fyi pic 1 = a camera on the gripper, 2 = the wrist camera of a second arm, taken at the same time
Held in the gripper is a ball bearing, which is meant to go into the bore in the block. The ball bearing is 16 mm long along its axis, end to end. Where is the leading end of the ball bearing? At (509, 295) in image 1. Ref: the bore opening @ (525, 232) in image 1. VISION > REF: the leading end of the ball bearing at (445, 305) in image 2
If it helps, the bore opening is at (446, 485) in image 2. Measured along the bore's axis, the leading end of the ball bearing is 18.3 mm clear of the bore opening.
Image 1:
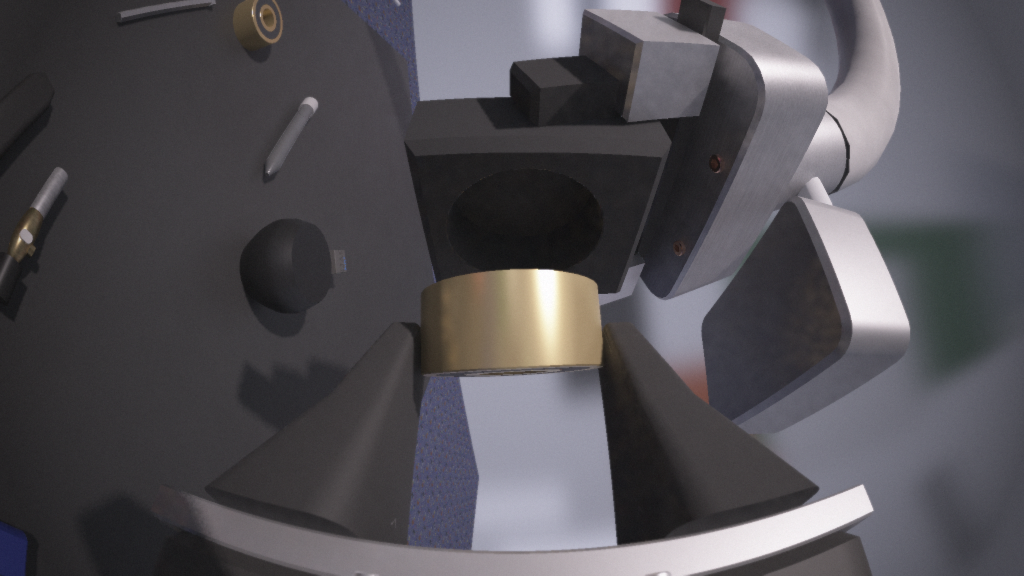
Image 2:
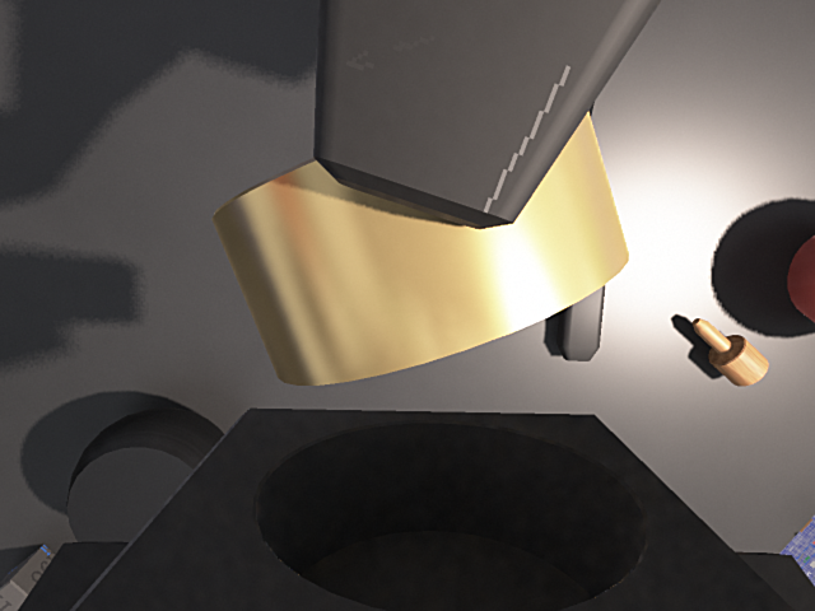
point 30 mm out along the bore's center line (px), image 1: (531, 343)
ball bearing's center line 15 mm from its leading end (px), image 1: (512, 366)
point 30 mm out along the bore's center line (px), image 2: (456, 192)
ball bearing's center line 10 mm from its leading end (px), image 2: (414, 216)
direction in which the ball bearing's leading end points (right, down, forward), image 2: [0.34, 0.93, 0.16]
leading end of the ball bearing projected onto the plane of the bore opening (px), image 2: (440, 467)
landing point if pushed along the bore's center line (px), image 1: (507, 233)
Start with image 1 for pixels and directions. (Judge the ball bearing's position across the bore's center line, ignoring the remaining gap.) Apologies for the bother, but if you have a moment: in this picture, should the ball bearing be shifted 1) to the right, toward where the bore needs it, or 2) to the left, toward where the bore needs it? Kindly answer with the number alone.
1
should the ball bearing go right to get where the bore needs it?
yes
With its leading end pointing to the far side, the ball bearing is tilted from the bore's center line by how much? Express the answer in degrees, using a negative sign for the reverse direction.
-21
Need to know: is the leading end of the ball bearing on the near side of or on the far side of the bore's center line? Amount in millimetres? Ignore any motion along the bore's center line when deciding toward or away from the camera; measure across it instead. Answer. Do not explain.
0 mm
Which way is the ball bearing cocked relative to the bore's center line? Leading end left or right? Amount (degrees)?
left, 1 degree
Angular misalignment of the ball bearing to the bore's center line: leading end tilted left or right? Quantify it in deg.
left, 1 degree
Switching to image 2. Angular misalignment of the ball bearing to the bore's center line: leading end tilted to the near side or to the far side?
far side
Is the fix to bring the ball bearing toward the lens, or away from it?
Toward the lens, 4 mm.
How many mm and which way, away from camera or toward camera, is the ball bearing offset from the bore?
4 mm away from the camera.
